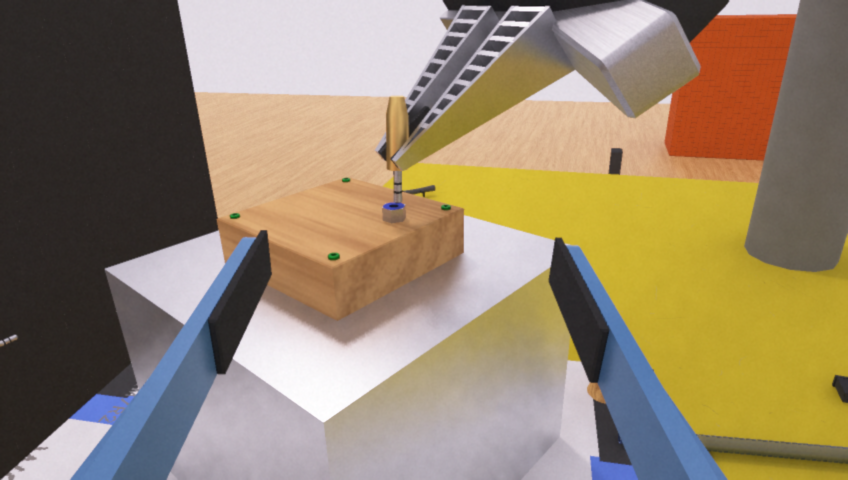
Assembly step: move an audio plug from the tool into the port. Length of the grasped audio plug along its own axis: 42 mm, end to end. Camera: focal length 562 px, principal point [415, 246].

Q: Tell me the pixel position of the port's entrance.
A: [393, 206]
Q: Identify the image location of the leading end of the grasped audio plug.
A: [397, 202]
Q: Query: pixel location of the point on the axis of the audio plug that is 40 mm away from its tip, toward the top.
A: [396, 100]
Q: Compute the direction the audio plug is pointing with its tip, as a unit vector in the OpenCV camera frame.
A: [0.00, 0.93, 0.37]
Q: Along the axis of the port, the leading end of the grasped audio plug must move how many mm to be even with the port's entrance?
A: 1.6 mm
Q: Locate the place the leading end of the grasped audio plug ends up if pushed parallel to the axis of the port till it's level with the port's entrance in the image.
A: [398, 206]
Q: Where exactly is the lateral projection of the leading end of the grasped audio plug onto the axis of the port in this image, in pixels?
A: [393, 202]
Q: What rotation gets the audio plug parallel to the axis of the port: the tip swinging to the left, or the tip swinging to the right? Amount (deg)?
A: Right, 1.8 deg
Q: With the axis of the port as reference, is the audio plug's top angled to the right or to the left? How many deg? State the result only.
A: Right, 1.8 deg
